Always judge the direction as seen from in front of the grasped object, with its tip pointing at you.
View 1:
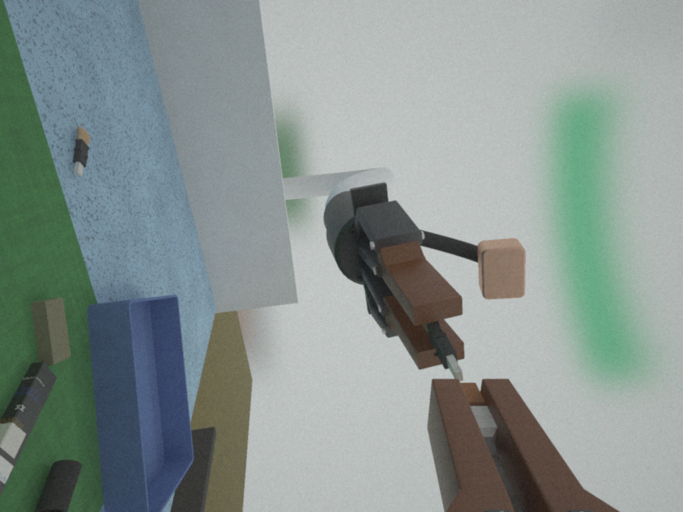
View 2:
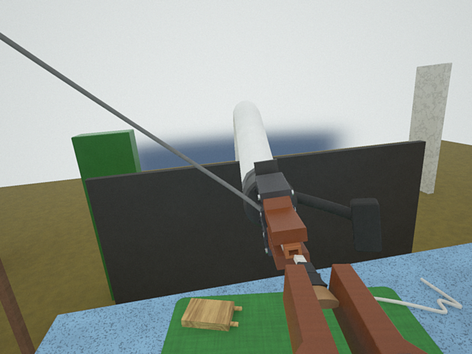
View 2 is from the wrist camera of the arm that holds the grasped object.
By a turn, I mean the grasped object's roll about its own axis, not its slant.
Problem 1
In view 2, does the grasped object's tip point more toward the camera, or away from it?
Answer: Away
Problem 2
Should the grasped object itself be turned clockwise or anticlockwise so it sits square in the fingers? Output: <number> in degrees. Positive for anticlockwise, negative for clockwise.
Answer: -7
